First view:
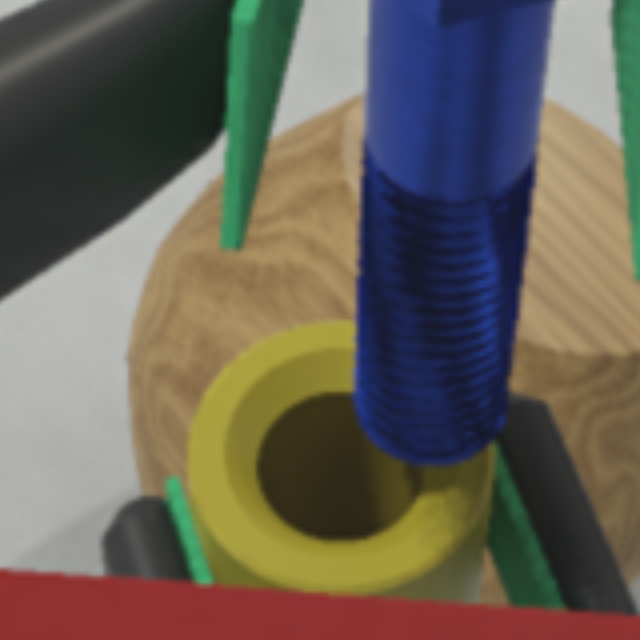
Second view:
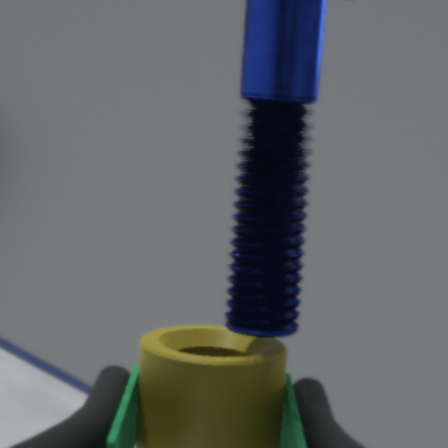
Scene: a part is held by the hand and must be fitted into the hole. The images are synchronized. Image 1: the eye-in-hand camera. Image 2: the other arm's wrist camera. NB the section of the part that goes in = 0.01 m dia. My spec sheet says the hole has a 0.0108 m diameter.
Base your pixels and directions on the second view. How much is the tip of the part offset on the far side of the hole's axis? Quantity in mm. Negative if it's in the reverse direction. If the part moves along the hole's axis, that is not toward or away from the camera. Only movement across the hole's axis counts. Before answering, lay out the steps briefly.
The second view: leading end at (261, 329), hole at (214, 342)
The first view: leading end at (430, 400), hole at (341, 449)
Let g be the gap along the axis, d the offset away from the second view's camera, and s the offset to the right in the second view
s ≈ 6.0 mm
In the second view it looks 2.1 mm out along the axis: 0.97 g + 0.24 d - 0.01 s = 2.1
In the first view it looks 3.1 mm out along the axis: 0.49 g + 0.83 d + 0.28 s = 3.1
Solving: g = 2.1 mm, d = 0.5 mm
=> +0.5
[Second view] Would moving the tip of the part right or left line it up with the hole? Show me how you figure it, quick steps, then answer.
Leading end at (261, 329), hole at (214, 342)
Gap along the axis ≈ 2.1 mm
Pushed straight in, it lands at (260, 344)
Its miss has a component of 45.7 px right
Scale that way ≈ 7.62 px/mm
Offset = 45.7 / 7.62 = 6.0 mm
=> Left
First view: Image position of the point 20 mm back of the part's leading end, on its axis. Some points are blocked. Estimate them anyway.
(444, 223)
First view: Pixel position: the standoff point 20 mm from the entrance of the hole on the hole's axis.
(347, 276)
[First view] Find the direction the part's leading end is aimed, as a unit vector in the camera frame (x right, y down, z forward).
[-0.05, 0.65, 0.76]
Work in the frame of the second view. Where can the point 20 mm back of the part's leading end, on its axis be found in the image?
(272, 175)
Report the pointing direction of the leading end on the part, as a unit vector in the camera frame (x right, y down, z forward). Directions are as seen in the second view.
[-0.07, 0.96, 0.26]
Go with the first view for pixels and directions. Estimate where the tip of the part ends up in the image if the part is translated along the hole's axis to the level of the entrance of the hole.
(429, 417)
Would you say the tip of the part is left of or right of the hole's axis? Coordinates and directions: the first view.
Right
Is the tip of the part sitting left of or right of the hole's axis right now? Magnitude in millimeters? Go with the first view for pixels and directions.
Right, 5.4 mm
